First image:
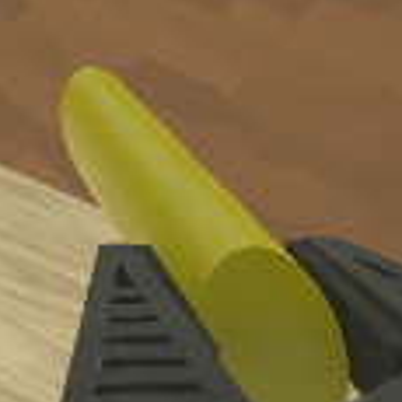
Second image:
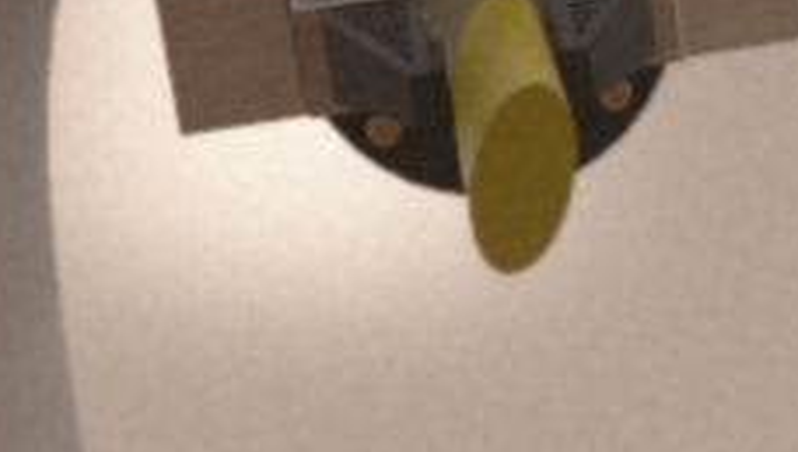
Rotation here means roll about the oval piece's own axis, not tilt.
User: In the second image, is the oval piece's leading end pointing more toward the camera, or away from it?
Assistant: Toward
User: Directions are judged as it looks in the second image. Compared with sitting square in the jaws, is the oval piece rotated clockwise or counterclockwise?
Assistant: Clockwise
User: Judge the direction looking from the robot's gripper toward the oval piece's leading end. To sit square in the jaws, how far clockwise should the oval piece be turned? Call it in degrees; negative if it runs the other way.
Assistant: 19
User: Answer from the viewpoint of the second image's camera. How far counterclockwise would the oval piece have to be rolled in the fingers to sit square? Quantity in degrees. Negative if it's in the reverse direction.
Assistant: 19
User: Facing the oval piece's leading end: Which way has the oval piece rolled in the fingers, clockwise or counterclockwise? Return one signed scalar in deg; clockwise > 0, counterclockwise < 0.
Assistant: 19
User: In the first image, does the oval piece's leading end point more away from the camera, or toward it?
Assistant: Away
